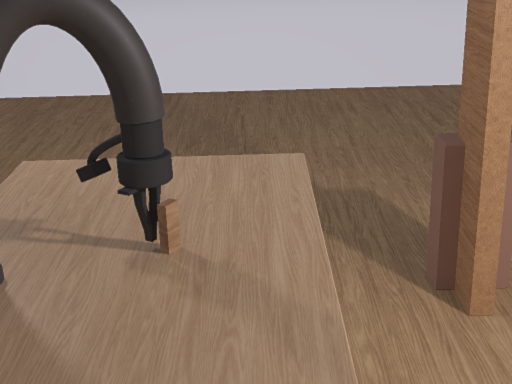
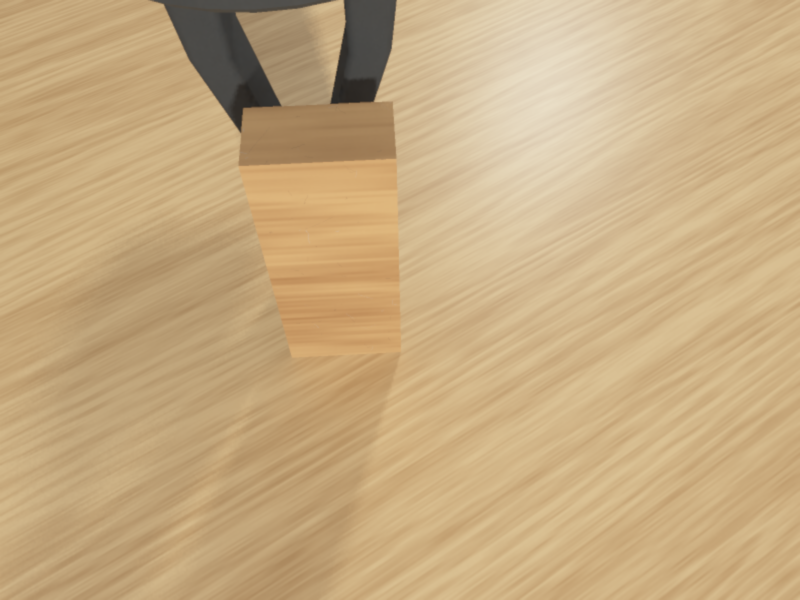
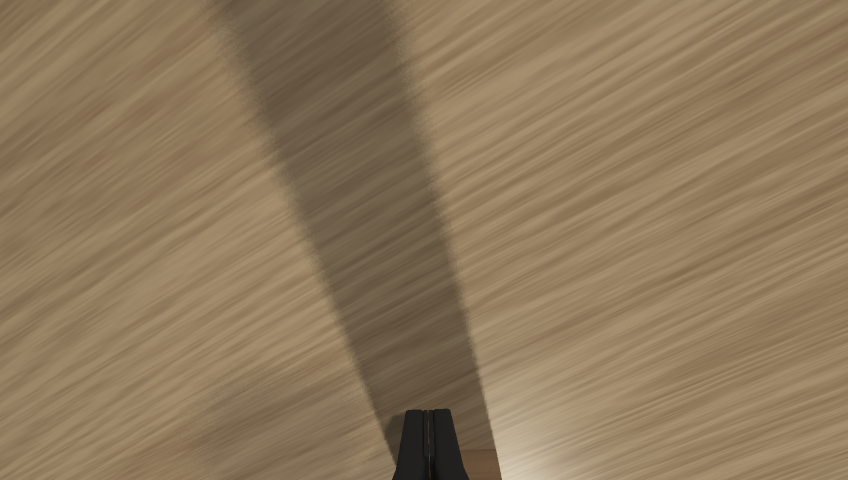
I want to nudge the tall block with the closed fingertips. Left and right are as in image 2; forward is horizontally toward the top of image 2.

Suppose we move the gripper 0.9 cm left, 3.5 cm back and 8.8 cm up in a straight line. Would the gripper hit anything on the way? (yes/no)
yes
